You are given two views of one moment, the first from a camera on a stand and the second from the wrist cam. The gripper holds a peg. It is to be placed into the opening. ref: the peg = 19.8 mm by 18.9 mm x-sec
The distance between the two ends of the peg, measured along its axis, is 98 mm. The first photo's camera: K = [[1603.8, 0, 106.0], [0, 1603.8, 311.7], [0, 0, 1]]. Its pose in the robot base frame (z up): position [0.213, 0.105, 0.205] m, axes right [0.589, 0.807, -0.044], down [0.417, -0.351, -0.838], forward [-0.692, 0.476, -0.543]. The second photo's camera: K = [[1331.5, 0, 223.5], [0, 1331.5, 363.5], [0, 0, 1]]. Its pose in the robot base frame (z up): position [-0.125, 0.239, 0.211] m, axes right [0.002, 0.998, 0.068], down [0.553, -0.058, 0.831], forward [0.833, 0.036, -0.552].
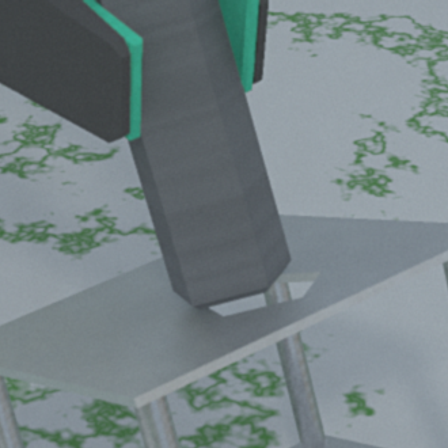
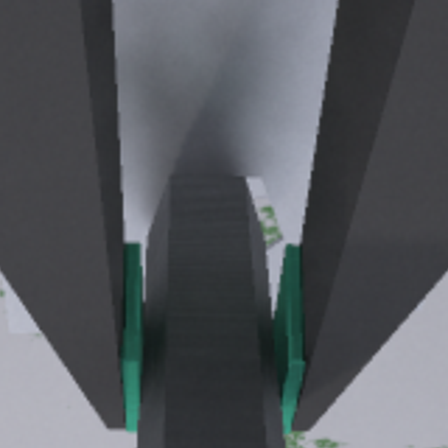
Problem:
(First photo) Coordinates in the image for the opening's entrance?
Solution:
[260, 292]
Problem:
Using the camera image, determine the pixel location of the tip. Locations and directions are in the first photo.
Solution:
[233, 287]
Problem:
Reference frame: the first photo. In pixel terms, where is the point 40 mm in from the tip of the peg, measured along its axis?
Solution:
[163, 46]
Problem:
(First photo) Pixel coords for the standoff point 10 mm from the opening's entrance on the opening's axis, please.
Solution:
[245, 233]
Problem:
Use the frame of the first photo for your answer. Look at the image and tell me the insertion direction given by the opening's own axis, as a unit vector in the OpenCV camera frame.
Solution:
[0.26, 0.93, 0.25]
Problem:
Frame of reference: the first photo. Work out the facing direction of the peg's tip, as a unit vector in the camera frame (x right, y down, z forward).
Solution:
[0.29, 0.92, 0.27]
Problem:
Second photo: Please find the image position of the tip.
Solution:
[206, 217]
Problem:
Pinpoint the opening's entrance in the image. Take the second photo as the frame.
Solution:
[224, 225]
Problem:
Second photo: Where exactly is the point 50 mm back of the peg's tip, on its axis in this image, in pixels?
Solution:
[211, 394]
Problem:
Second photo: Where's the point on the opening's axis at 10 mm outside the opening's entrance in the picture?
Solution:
[228, 255]
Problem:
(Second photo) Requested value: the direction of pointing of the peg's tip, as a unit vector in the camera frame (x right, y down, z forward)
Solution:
[-0.02, -0.57, 0.82]
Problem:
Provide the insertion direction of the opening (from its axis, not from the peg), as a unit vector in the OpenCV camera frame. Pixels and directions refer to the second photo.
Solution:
[-0.06, -0.57, 0.82]
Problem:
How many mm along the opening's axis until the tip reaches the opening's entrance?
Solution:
1.7 mm
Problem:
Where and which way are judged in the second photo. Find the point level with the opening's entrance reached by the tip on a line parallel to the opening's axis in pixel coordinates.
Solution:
[205, 212]
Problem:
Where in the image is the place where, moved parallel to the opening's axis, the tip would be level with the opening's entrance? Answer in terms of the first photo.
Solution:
[235, 297]
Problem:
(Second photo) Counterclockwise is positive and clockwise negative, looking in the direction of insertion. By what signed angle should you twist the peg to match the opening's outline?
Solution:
+3.2°
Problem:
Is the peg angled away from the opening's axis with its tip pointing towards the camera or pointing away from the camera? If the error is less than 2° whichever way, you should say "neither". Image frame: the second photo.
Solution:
neither
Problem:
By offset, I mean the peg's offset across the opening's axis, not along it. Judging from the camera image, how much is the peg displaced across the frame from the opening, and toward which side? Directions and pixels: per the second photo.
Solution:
2.9 mm toward the left
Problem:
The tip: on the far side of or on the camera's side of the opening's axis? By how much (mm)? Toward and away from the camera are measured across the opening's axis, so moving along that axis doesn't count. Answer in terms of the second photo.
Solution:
camera's side, 2.8 mm
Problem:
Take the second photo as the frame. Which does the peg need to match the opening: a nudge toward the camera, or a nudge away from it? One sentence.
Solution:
It needs a nudge away from the camera.
